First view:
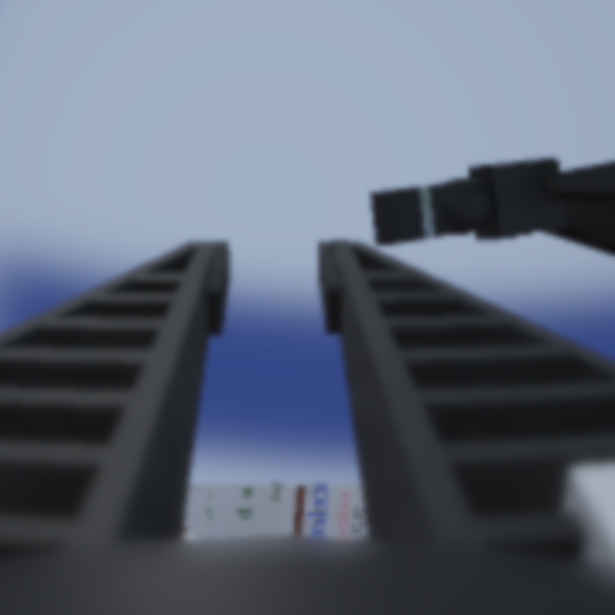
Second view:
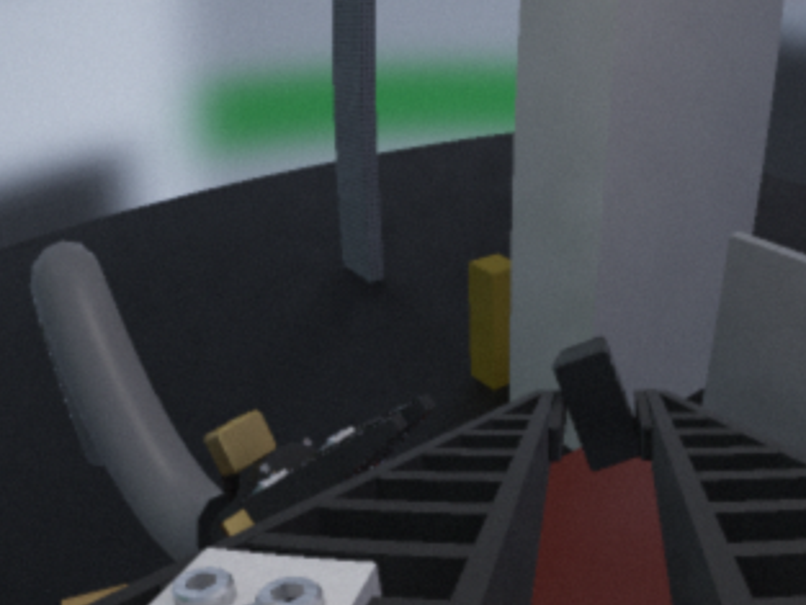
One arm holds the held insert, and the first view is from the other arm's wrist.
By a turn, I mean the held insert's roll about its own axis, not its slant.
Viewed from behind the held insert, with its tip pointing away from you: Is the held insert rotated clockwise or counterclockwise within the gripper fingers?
Counterclockwise
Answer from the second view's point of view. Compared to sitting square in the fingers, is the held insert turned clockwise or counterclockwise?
Counterclockwise
